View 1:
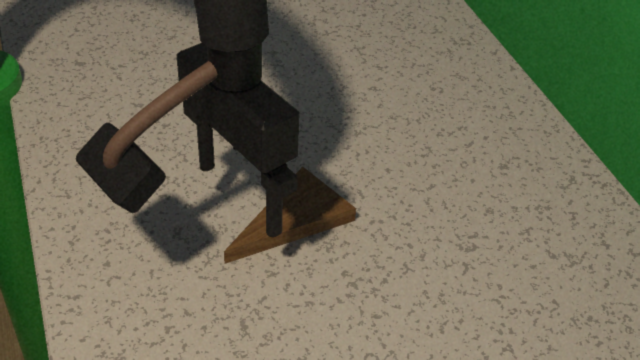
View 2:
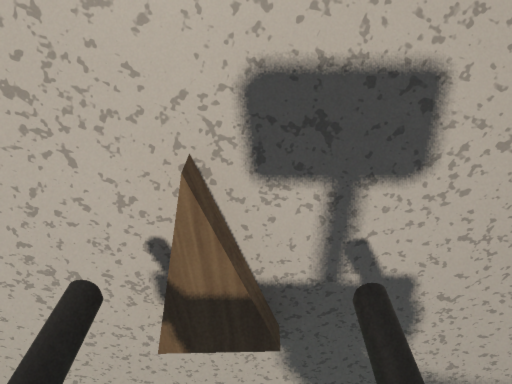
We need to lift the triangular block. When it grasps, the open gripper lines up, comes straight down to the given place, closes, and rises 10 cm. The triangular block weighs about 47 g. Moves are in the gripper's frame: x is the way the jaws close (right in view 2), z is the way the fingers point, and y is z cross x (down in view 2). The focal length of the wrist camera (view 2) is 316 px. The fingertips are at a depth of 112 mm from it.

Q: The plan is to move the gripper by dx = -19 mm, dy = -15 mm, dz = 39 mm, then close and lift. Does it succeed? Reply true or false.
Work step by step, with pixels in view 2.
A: Open fingertips: (87, 196) and (293, 198)
Their height above the table: 9 mm
Way in: clear.
The fingers overlap it by 8 mm from their tips.
Width at the pads: 11 mm
Once gripped, the pads press on it about 15° from head-on.
Weight: about 47 g
Center of mass: (211, 296), 66 mm horizontally from the middle of where it's gripped
The pads can hold that.
Answer: true
